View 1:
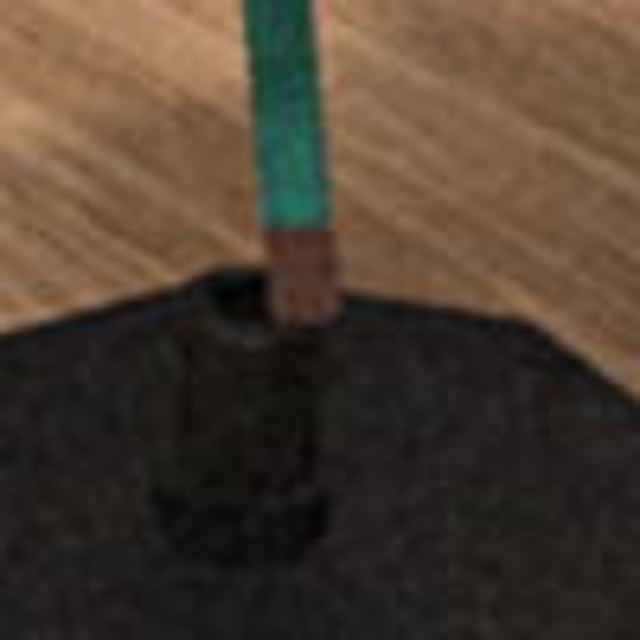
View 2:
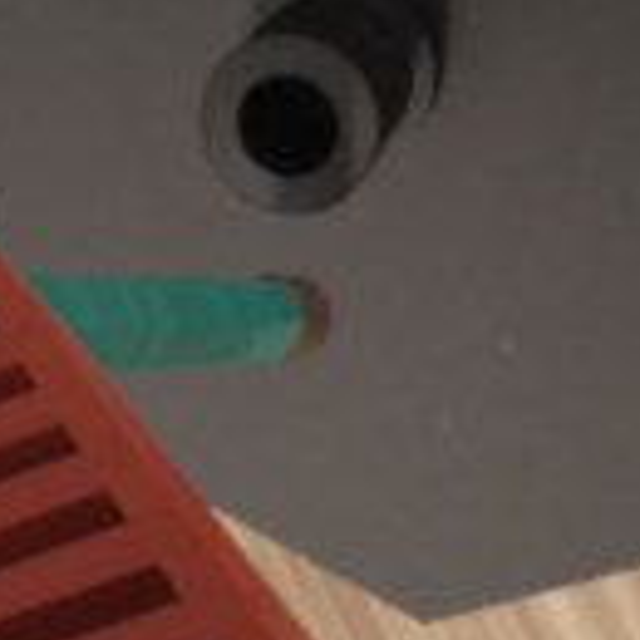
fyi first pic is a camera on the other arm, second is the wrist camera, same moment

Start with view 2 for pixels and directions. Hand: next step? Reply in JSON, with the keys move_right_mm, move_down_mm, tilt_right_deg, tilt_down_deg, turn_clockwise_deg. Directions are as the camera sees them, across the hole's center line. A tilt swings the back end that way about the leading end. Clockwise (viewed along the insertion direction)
{"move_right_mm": -2.2, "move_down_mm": -15.1, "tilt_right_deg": 5, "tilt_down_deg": 17, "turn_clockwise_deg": 0}
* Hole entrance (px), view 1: (252, 300)
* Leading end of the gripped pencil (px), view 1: (306, 320)
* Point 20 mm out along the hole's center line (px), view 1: (261, 130)
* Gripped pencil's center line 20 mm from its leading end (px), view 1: (288, 119)
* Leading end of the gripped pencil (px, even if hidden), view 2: (296, 316)
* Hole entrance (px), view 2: (287, 125)
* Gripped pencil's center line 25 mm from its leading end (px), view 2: (209, 318)
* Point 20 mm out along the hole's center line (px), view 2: (239, 183)
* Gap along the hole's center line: 7 mm
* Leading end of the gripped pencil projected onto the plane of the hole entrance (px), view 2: (310, 293)
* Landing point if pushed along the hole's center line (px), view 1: (302, 375)
